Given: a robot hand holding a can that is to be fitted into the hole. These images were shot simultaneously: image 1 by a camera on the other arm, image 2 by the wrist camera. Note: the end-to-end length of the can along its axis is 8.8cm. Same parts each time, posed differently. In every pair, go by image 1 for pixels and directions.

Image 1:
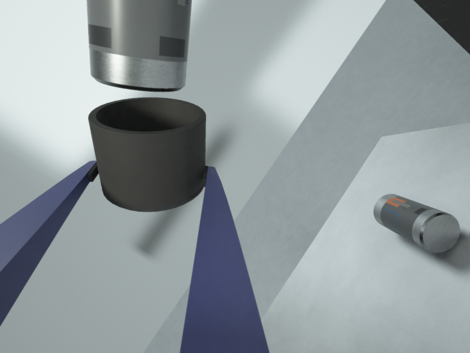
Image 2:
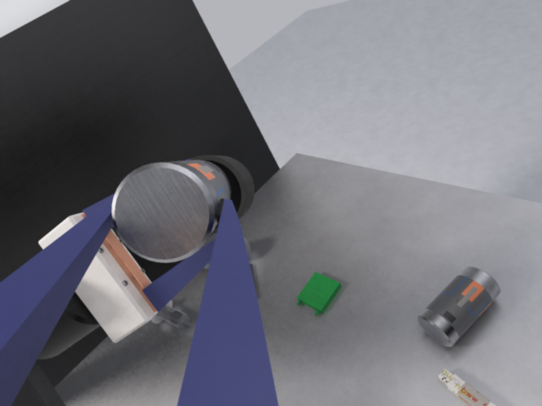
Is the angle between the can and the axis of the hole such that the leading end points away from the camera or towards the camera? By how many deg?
4° towards
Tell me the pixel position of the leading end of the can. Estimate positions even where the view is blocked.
(140, 83)
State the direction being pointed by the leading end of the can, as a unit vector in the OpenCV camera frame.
[-0.15, 0.90, 0.41]

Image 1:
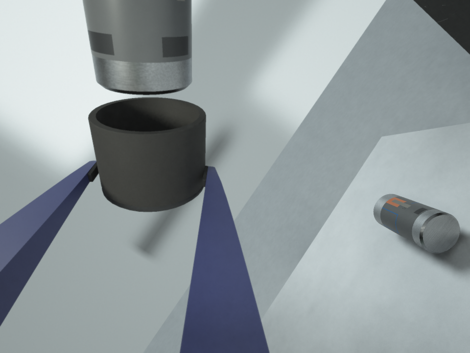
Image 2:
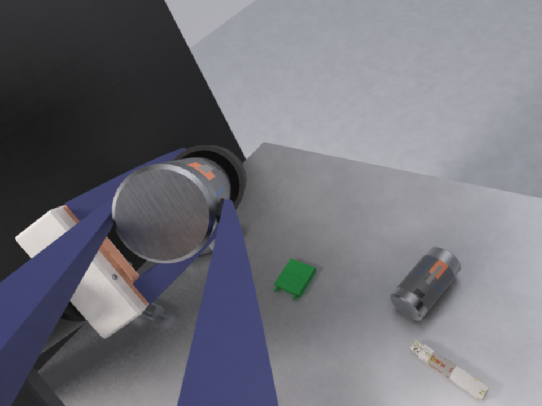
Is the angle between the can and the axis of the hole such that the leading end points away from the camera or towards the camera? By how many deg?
0°
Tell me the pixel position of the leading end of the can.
(146, 83)
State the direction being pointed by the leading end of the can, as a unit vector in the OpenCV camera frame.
[-0.07, 0.86, 0.51]

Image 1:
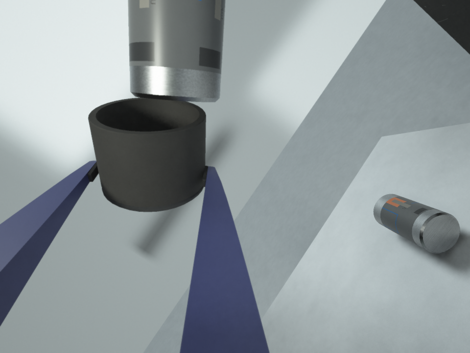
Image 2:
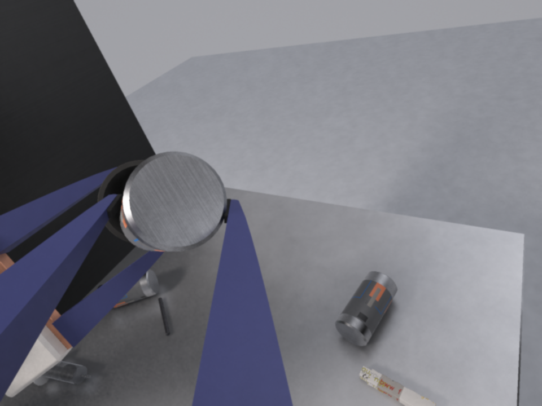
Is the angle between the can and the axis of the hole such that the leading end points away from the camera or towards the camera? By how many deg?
14° towards
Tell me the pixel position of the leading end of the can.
(176, 99)
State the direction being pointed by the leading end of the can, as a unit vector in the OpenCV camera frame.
[-0.07, 0.96, 0.28]

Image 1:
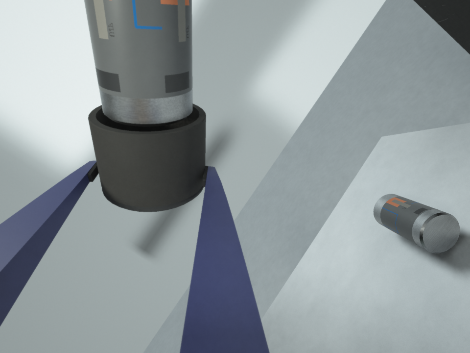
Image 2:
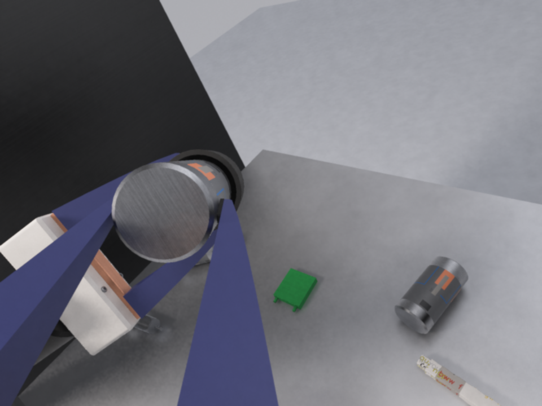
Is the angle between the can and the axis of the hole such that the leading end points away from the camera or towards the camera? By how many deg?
0°
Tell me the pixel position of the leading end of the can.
(149, 112)
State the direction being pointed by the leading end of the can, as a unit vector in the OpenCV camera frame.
[-0.07, 0.86, 0.51]
